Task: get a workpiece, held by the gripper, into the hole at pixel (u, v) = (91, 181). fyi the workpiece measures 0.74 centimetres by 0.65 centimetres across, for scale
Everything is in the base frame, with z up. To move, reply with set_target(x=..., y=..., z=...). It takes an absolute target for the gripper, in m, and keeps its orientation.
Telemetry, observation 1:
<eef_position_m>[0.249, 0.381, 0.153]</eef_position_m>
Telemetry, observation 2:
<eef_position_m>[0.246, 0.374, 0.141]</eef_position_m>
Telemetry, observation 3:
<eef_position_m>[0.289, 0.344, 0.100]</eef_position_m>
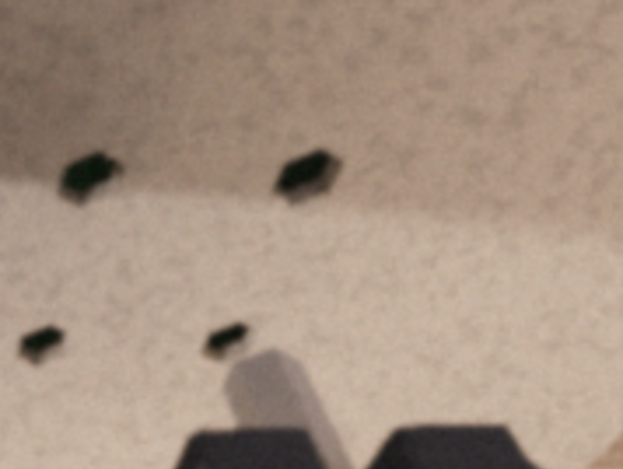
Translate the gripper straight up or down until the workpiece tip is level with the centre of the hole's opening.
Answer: set_target(x=0.289, y=0.344, z=0.071)

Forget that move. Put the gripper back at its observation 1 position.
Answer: set_target(x=0.249, y=0.381, z=0.153)

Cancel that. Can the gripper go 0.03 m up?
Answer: set_target(x=0.289, y=0.344, z=0.130)
